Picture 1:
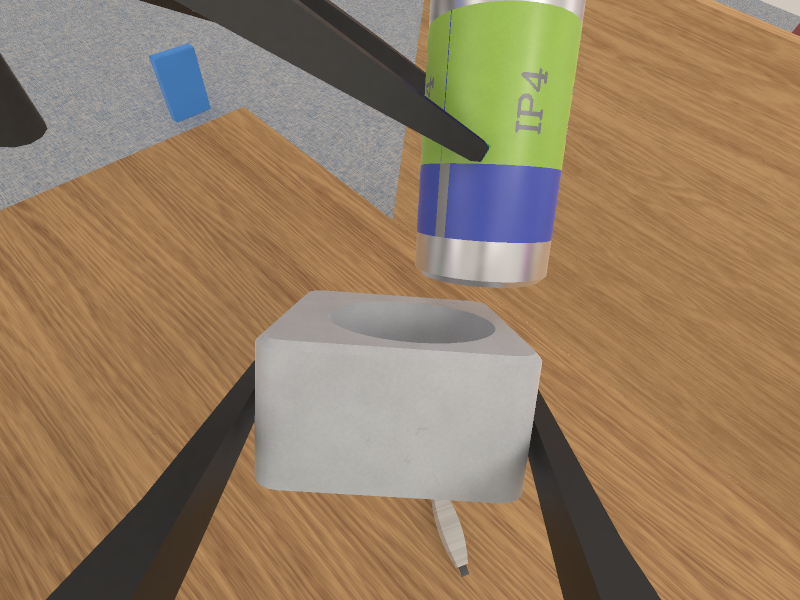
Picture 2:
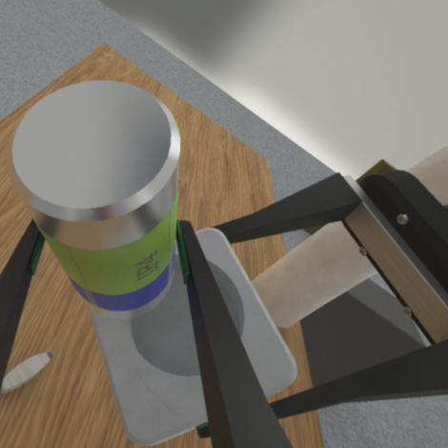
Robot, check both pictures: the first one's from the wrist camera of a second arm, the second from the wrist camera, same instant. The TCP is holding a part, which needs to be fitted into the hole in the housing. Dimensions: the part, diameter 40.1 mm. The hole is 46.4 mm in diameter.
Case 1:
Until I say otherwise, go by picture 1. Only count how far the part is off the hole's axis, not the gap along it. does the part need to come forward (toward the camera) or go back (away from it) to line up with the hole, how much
forward, 19 mm

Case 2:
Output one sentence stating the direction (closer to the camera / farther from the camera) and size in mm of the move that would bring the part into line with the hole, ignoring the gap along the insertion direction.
Move it 19 mm closer to the camera.

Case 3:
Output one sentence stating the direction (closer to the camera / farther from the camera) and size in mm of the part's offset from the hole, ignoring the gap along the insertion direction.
The part is 19 mm farther from the camera.

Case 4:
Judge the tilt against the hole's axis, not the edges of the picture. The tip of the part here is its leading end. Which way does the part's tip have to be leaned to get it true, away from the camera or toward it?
Toward

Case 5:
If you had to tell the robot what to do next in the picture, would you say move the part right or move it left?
I'd say move it left.
